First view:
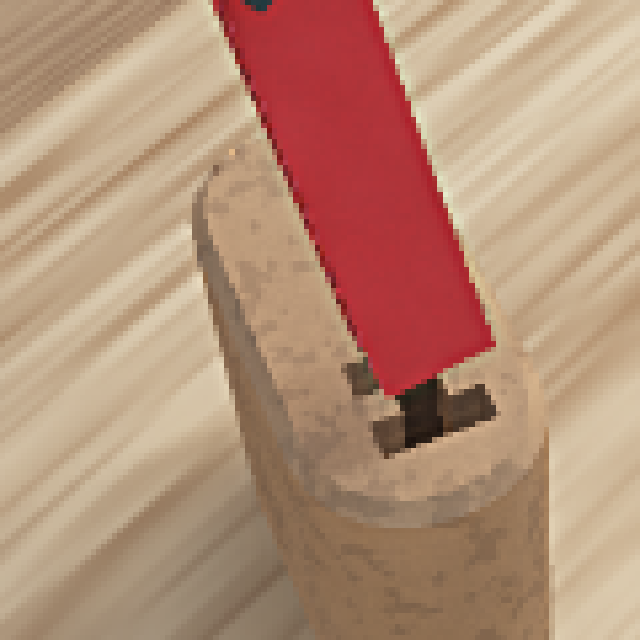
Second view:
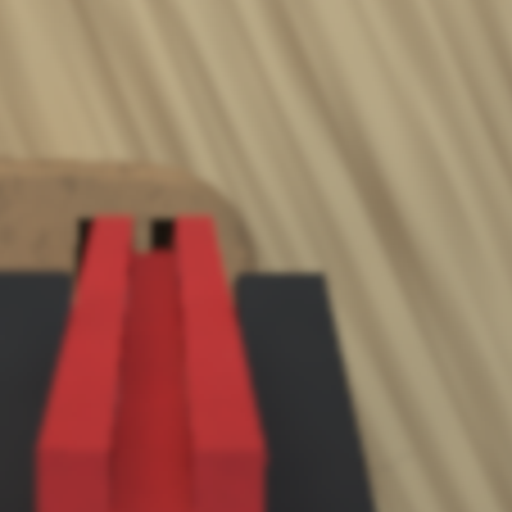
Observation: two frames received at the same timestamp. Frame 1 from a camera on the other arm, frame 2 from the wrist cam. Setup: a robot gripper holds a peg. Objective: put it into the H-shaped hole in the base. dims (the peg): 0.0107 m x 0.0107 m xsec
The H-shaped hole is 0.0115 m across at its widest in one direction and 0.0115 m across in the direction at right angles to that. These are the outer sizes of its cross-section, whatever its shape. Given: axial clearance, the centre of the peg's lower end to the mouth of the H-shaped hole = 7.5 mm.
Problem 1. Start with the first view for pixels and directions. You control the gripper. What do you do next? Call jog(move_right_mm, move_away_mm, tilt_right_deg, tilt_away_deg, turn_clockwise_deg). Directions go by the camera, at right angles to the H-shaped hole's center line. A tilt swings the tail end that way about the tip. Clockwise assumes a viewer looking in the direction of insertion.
jog(-0.7, -0.2, 12, -12, 1)
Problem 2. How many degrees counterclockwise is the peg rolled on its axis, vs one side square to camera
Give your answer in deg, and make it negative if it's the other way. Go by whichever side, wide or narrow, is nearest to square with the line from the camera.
6.6
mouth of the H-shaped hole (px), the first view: (419, 390)
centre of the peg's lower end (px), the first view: (421, 339)
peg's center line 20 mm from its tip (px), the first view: (354, 166)
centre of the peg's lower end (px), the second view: (153, 271)
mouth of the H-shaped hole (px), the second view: (134, 275)
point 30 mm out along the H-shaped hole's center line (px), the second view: (222, 287)
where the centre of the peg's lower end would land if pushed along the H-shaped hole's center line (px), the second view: (134, 268)
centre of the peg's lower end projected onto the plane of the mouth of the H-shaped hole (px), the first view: (426, 388)
